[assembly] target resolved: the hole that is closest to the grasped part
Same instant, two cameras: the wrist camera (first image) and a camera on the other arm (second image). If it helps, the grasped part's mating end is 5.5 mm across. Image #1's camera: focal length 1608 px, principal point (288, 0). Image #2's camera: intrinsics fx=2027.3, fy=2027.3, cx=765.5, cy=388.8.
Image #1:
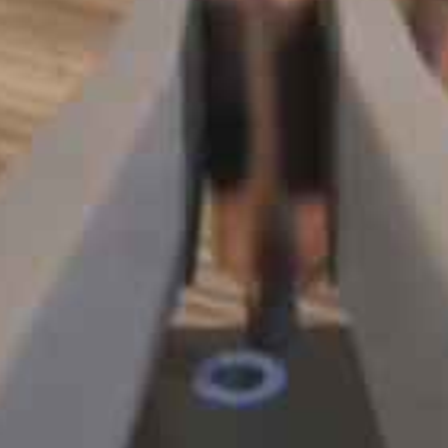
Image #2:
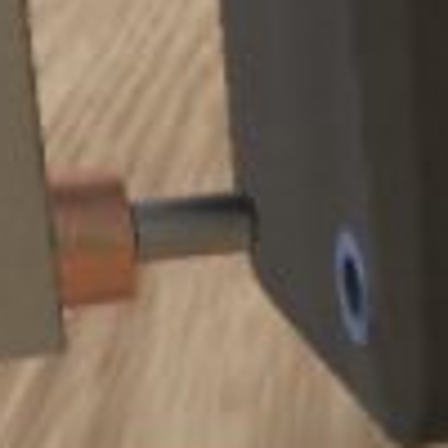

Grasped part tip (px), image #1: (273, 346)
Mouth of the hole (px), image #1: (238, 377)
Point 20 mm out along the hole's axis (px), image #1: (234, 210)
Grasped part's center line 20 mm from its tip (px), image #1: (267, 170)
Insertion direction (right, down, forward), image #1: [0.01, 0.95, 0.32]
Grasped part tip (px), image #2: (252, 219)
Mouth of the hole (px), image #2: (352, 287)
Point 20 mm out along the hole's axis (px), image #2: (117, 317)
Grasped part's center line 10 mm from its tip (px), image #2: (134, 232)
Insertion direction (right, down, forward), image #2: [0.89, -0.14, 0.42]
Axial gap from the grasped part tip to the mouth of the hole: 7 mm
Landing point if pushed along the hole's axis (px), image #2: (336, 210)
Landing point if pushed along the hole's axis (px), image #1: (274, 407)

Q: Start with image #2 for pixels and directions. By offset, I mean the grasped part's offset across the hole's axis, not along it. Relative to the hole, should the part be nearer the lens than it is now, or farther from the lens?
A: Nearer

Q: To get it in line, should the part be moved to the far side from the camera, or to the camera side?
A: To the camera side, 2 mm.

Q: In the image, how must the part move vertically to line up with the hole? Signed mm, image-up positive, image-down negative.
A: -7 mm

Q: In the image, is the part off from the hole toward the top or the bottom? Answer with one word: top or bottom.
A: top
